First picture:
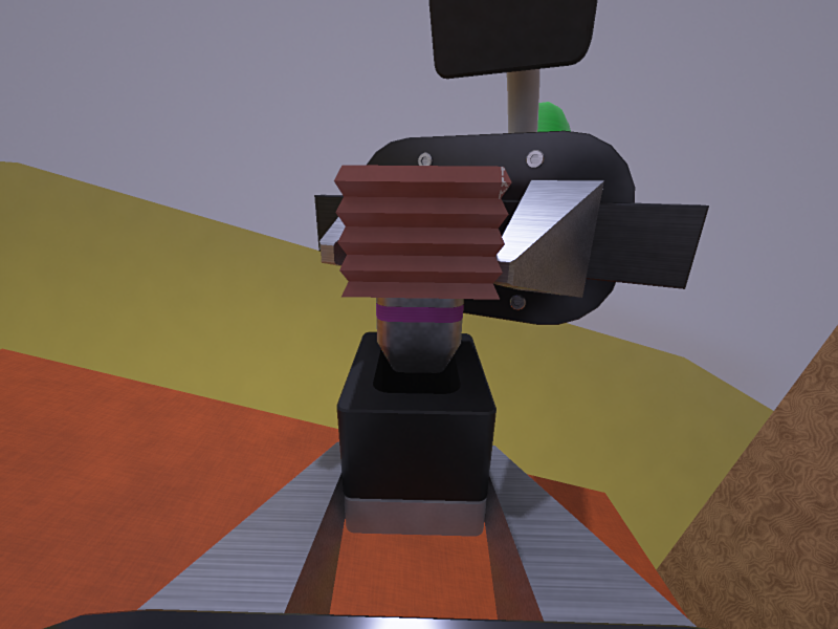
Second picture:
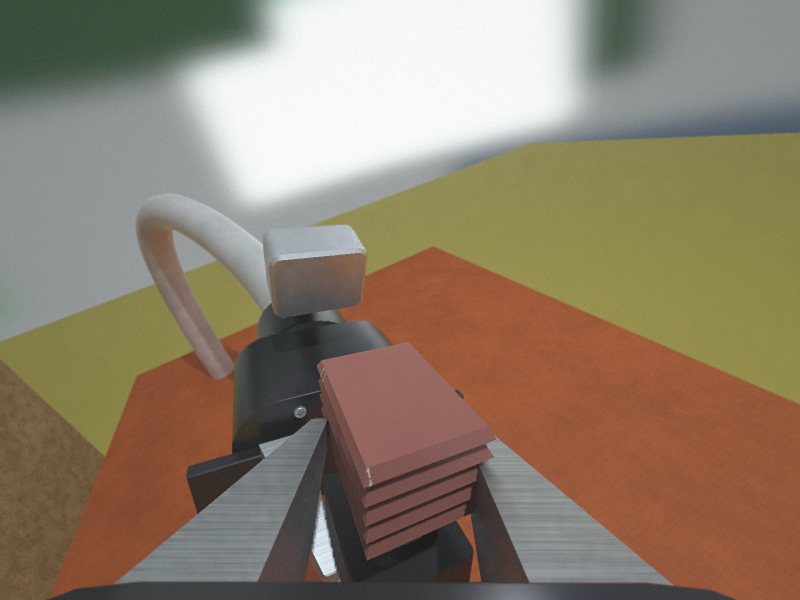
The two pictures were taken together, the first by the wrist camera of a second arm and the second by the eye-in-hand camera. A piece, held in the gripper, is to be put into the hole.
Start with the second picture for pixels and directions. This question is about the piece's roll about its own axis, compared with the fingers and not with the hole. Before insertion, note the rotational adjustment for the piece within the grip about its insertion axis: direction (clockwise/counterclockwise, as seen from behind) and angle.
Clockwise, 23.1°
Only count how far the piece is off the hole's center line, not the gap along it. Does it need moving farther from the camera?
Yes.
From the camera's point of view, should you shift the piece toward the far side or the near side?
The far side
